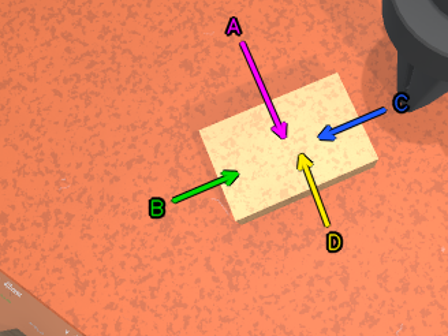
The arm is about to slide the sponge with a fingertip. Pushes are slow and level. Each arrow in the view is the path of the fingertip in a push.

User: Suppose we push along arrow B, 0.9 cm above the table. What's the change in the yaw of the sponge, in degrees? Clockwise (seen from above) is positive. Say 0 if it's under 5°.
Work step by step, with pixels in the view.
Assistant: The push goes from (174, 200) to (236, 174).
In the view, it goes mostly right.
The center of mass is at (289, 149).
The push's line passes through the center of mass.
Pushing right, through the center of mass, slides it with almost no turn.
Answer: 0
